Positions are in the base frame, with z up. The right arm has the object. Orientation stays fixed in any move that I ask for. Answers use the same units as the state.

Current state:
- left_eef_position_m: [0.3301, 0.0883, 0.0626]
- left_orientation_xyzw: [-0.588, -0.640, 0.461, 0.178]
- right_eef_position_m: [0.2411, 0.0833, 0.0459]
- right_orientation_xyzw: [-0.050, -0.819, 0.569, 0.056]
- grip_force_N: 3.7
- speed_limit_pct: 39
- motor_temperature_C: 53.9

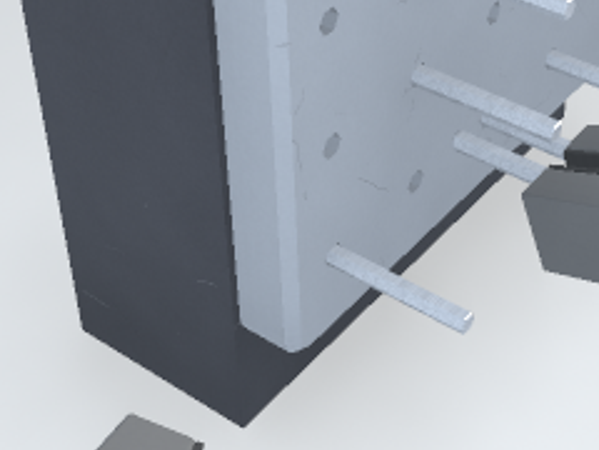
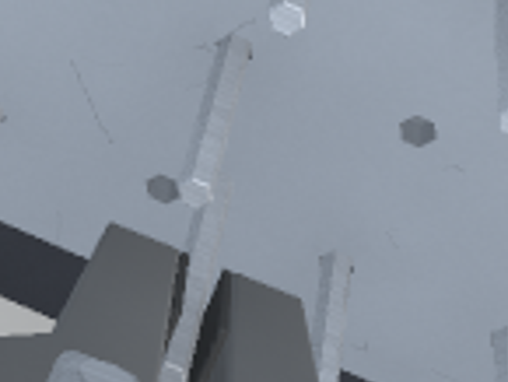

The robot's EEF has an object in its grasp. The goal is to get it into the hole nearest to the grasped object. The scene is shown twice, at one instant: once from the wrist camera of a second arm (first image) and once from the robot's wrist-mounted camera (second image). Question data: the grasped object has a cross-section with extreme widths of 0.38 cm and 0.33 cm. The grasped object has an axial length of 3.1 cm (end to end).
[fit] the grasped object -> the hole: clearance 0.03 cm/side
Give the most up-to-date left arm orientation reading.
[-0.588, -0.640, 0.461, 0.178]
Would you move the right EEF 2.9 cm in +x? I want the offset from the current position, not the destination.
[0.0290, 0.0000, 0.0000]
